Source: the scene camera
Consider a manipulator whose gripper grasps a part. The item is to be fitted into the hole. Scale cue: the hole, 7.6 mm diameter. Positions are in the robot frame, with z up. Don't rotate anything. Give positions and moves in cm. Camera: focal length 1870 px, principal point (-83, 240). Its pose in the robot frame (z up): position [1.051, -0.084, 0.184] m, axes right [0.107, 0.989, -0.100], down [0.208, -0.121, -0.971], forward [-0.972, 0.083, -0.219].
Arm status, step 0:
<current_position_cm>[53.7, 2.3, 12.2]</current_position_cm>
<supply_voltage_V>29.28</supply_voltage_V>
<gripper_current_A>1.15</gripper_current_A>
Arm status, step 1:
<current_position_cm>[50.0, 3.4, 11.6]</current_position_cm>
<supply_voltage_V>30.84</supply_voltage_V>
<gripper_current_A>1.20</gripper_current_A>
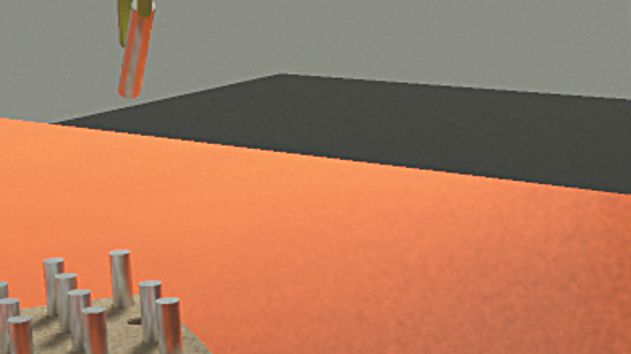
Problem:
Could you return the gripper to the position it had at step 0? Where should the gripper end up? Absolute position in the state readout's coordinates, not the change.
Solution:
[53.7, 2.3, 12.2]
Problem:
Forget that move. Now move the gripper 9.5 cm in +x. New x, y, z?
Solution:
[59.5, 3.4, 11.6]
